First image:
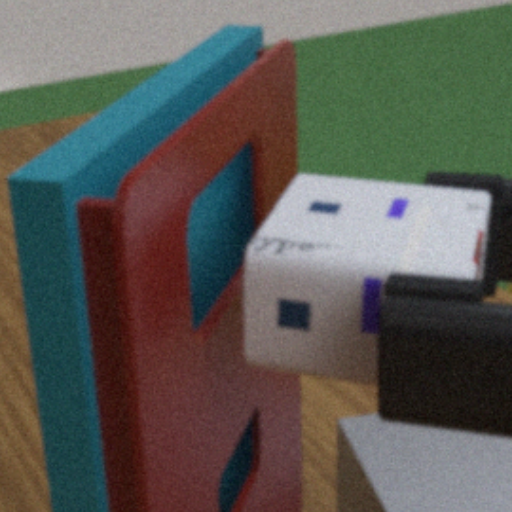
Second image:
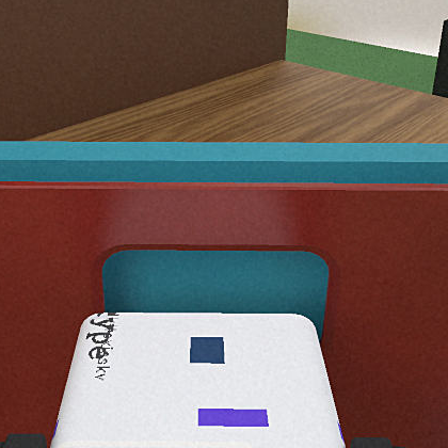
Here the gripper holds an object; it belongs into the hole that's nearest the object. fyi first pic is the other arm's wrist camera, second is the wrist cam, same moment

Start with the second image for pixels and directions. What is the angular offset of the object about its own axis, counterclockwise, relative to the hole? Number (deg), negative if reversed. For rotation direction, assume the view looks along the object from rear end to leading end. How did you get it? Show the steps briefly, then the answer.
Across its leading end, its midline runs from (88, 360) to (308, 362)
Matched to the hole, that would run from (88, 360) to (308, 362)
So it's rolled about 0°
Answer: 0
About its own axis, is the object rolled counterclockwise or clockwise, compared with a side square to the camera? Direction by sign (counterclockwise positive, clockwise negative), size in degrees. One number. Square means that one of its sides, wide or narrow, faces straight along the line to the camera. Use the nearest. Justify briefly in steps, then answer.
Across its leading end, its midline runs from (88, 360) to (308, 362)
Square to the camera, that would run from (88, 360) to (308, 362)
So it's rolled about 0°
Answer: 0
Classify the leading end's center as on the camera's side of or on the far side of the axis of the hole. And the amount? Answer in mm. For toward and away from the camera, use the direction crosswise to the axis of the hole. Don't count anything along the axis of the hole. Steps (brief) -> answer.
The second image: leading end at (197, 361), hole at (214, 309)
The first image: leading end at (272, 263), hole at (230, 231)
Let g be the gap along the axis, d the offset away from the second image's camera, and s the offset to the right in the second image
s ≈ -3.5 mm
In the second image it looks 9.3 mm out along the axis: 0.63 g + 0.78 d + 0.02 s = 9.3
In the first image it looks 8.7 mm out along the axis: 0.96 g + 0.12 d + 0.26 s = 8.7
Solving: g = 9.5 mm, d = 4.4 mm
Answer: Far side, 4.4 mm
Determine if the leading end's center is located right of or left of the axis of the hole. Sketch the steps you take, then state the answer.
Leading end at (197, 361), hole at (214, 309)
Gap along the axis ≈ 9.4 mm
Pushed straight in, it lands at (198, 327)
Its miss has a component of 17.0 px left
Scale that way ≈ 4.93 px/mm
Offset = 17.0 / 4.93 = 3.4 mm
Answer: Left
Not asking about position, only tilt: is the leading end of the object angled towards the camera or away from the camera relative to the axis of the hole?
Towards
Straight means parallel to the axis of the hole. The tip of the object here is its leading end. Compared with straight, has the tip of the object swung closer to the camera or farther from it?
closer
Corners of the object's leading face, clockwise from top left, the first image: (299, 171), (297, 272), (242, 369), (242, 253)
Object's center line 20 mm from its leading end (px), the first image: (375, 277)
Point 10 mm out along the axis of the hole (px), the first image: (279, 236)
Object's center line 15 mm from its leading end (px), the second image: (197, 430)
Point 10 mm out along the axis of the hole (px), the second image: (216, 345)
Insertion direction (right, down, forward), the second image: [0.01, -0.37, 0.93]
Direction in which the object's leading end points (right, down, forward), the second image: [0.01, -0.41, 0.91]
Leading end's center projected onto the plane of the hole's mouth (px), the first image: (226, 259)
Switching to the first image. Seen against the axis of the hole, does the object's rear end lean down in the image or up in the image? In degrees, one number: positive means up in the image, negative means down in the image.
-2
